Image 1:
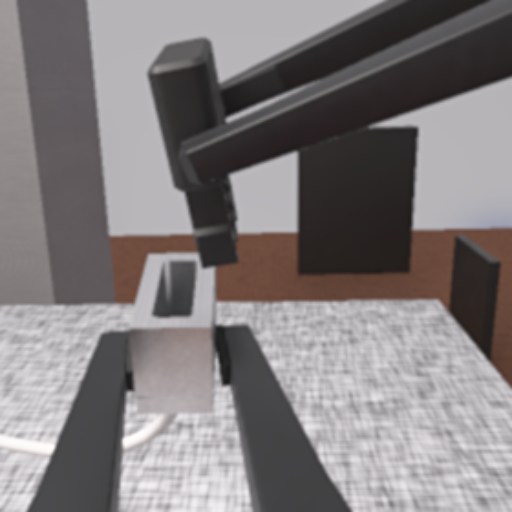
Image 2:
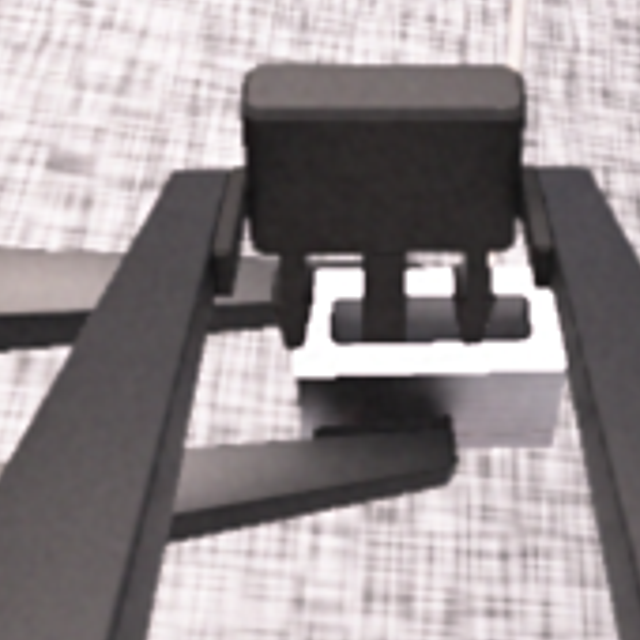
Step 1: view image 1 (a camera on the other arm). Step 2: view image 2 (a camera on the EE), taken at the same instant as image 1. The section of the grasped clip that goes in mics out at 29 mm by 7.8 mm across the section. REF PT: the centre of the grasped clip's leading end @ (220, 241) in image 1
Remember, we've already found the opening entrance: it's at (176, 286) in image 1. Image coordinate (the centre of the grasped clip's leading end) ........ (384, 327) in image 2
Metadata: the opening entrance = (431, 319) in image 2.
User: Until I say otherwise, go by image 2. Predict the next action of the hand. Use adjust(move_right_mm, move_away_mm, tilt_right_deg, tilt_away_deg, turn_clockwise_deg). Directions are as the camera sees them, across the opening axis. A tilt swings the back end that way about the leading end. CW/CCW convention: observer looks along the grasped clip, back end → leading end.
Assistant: adjust(6.6, 11.3, 0, -10, 0)

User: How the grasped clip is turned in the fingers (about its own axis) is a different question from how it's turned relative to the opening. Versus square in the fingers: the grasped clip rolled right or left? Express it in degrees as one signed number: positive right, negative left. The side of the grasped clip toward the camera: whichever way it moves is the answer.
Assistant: 0
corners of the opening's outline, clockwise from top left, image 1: (163, 260), (198, 260), (192, 317), (151, 317)
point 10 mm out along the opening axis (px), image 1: (174, 248)
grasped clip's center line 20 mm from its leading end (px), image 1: (202, 153)
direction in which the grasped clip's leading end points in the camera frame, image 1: [0.18, 0.86, 0.48]
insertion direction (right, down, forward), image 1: [0.01, 0.87, 0.49]
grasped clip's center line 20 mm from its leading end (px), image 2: (384, 216)
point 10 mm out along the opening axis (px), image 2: (433, 279)
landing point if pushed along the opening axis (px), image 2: (384, 385)
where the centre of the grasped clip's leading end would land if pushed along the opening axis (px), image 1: (222, 299)

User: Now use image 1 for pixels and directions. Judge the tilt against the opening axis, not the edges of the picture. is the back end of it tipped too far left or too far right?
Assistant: left

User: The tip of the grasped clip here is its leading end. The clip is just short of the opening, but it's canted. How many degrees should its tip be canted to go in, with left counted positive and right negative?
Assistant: +10°
